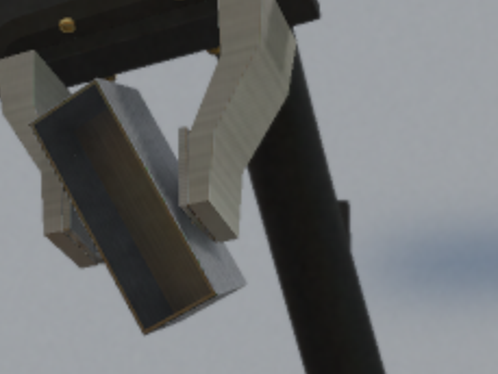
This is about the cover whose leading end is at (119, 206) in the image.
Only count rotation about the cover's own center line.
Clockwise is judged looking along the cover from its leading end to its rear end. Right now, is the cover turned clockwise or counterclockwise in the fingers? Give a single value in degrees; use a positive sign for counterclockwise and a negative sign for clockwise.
19

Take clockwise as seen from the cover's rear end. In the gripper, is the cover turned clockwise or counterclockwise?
clockwise

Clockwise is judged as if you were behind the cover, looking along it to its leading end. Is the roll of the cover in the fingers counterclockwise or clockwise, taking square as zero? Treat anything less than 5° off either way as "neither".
clockwise
